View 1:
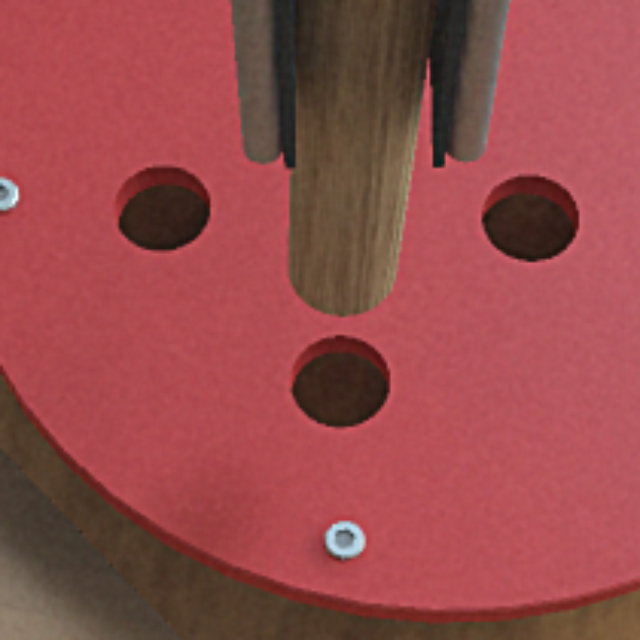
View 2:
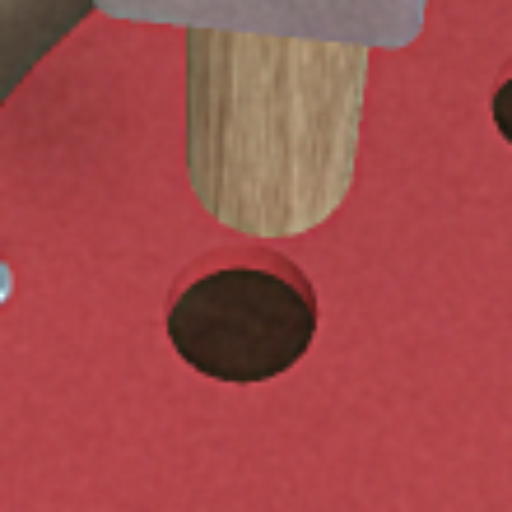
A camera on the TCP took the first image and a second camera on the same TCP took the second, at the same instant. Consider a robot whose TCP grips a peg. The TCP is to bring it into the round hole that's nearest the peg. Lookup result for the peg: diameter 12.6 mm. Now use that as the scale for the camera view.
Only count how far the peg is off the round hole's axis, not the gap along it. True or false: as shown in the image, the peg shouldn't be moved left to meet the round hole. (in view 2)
False

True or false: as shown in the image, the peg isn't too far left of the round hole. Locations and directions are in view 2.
True

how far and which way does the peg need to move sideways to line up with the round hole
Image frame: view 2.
2 mm left
